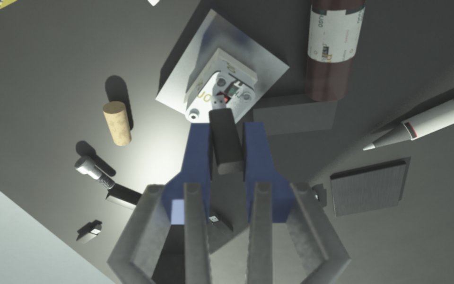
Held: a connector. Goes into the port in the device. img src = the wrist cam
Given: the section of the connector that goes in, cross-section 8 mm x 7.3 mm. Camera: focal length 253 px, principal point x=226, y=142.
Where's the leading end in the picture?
x=216, y=99
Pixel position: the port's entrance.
x=222, y=99
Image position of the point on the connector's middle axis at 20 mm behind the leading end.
x=222, y=125
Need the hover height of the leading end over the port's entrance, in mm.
1.1
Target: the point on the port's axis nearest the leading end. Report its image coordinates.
x=222, y=100
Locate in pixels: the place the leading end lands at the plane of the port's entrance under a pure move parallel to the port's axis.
x=217, y=98
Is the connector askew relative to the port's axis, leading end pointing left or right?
Left
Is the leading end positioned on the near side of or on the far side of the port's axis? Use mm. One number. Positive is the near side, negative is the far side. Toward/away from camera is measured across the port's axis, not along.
0.1
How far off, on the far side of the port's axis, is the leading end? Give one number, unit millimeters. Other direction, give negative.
-0.1
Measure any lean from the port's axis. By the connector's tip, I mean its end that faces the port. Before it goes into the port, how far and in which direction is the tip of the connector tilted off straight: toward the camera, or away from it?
8° toward the camera
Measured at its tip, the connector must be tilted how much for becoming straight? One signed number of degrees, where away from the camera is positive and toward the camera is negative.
+8°
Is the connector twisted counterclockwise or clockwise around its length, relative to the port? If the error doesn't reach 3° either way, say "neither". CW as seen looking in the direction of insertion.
Counterclockwise
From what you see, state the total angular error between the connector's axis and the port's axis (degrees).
12
